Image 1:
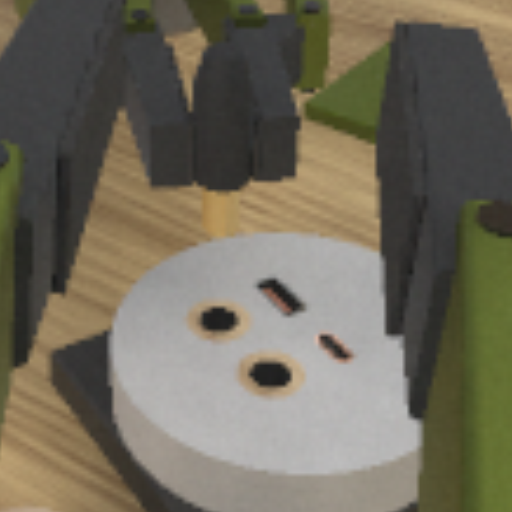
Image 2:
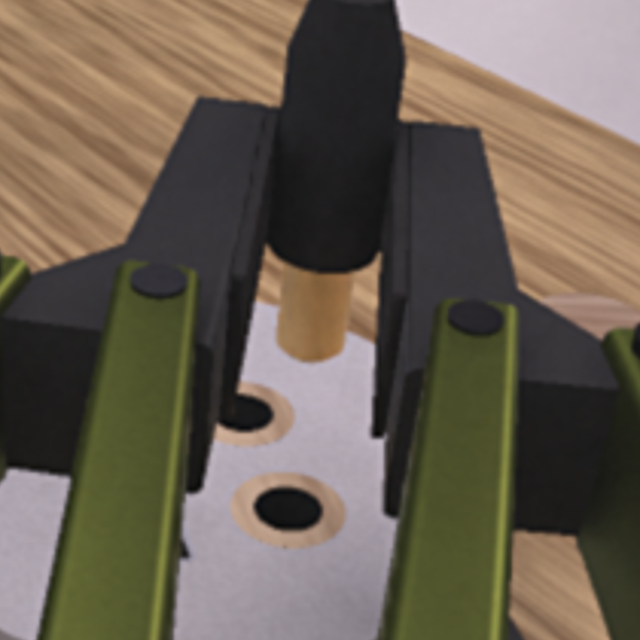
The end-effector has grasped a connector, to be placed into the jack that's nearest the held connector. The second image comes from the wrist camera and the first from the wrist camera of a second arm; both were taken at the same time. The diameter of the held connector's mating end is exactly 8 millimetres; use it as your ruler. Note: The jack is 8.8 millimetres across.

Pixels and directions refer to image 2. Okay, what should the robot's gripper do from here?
It's lined up and straight, so slide it straight in.
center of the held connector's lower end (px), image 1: (221, 229)
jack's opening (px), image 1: (218, 320)
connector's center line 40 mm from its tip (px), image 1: (223, 67)
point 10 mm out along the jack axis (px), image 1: (219, 284)
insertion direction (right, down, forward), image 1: [0.01, 0.88, 0.47]
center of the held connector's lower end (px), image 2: (308, 349)
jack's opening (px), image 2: (288, 509)
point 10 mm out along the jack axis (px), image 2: (296, 447)
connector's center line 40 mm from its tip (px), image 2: (350, 23)
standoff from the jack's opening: 0.0247 m
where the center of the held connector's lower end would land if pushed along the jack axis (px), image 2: (288, 510)
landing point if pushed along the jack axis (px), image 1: (218, 319)
